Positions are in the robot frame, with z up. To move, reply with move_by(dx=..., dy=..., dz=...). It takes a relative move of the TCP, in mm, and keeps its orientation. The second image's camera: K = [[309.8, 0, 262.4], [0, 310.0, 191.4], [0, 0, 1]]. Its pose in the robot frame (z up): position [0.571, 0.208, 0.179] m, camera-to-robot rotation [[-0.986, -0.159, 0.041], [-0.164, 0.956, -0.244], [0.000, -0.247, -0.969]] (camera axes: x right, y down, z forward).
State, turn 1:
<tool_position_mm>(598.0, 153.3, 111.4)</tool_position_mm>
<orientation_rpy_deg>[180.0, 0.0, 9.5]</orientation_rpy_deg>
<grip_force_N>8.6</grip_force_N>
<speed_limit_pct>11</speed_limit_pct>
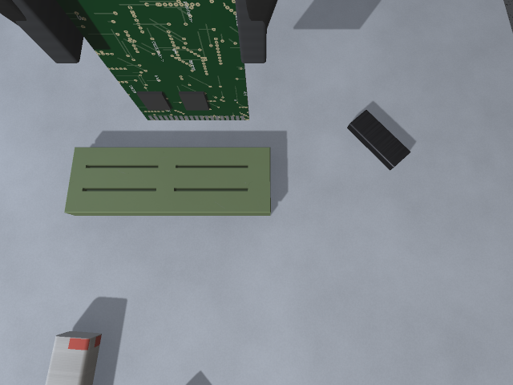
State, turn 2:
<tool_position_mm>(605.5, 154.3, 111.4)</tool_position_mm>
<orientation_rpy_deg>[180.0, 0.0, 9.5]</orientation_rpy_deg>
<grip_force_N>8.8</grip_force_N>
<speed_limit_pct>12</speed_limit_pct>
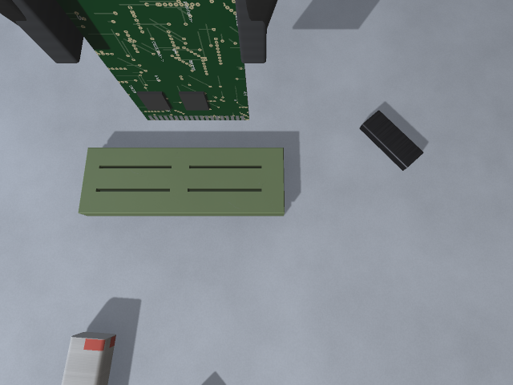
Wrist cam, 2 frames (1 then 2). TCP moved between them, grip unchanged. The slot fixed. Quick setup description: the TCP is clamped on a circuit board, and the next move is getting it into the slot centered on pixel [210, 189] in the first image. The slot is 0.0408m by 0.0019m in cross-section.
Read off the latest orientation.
[180.0, 0.0, 9.5]

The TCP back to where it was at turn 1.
move_by(dx=-7.5, dy=-1.0, dz=0.0)

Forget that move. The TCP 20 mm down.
move_by(dx=0.0, dy=0.0, dz=-20.0)
